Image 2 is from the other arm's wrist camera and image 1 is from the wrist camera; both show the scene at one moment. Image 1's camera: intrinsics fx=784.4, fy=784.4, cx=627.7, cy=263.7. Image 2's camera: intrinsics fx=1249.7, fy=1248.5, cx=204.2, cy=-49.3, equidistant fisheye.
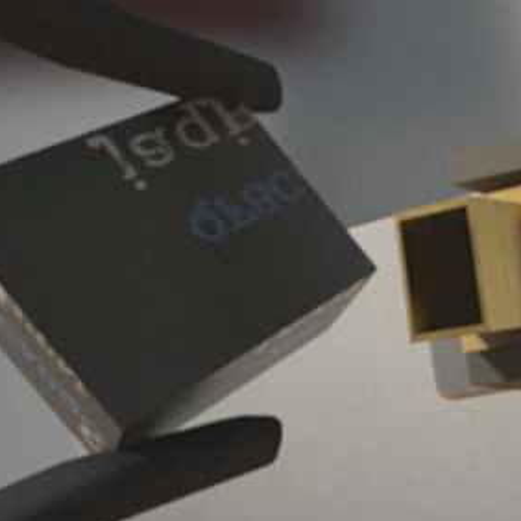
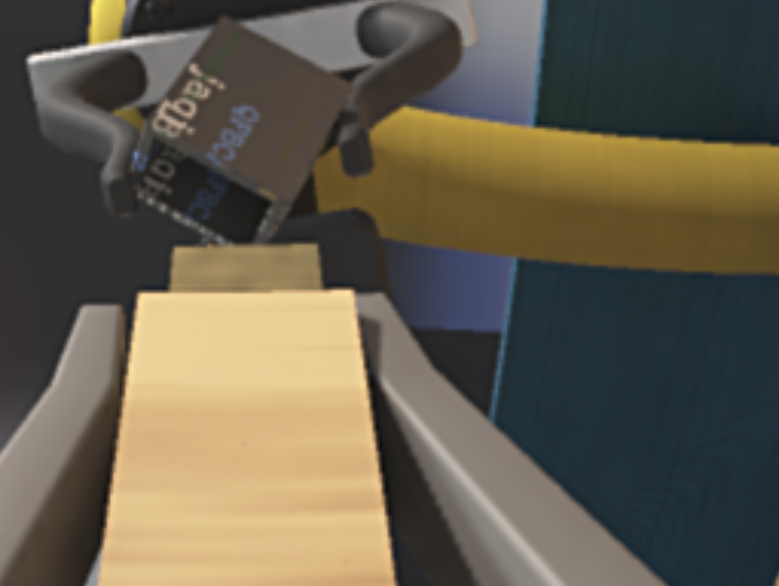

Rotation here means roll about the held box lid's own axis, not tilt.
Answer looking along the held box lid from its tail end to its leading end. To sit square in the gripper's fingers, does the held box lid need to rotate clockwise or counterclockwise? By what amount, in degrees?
26° clockwise

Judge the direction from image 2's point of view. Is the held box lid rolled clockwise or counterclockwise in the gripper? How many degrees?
26° clockwise

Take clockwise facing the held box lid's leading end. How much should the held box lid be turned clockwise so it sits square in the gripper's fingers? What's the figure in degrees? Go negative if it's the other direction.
-26

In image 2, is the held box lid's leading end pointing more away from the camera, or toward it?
Toward
